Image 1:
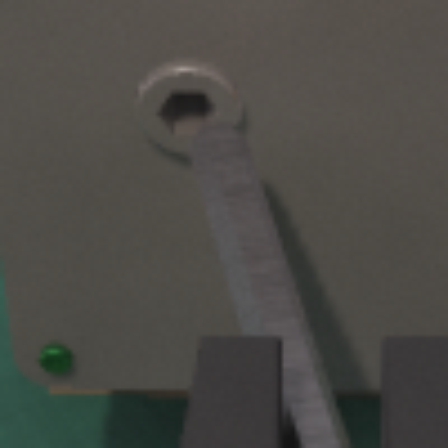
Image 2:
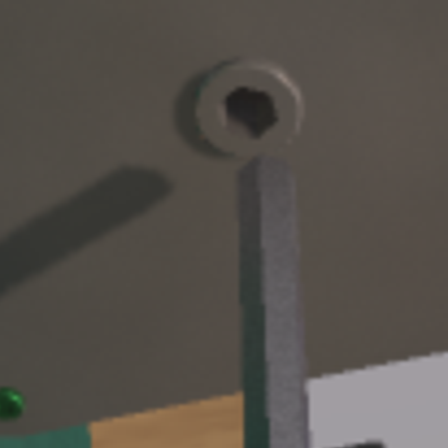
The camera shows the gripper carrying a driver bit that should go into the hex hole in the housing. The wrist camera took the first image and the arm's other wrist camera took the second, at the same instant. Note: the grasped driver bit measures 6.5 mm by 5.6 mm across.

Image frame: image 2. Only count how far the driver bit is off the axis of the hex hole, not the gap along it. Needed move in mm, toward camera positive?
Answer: 3 mm
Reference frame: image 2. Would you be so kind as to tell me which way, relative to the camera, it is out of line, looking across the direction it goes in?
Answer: Away from the camera
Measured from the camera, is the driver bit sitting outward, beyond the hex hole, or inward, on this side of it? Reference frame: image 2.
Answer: Outward
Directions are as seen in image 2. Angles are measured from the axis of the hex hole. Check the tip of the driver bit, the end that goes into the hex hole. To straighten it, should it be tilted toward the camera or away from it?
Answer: Away from it
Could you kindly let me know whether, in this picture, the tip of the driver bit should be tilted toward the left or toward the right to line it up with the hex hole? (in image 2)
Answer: The tip should be tilted toward the right.
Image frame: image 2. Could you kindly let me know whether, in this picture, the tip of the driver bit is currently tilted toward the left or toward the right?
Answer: The tip is tilted toward the left.
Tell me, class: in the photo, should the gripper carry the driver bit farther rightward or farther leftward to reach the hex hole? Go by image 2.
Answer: It should carry it farther leftward.
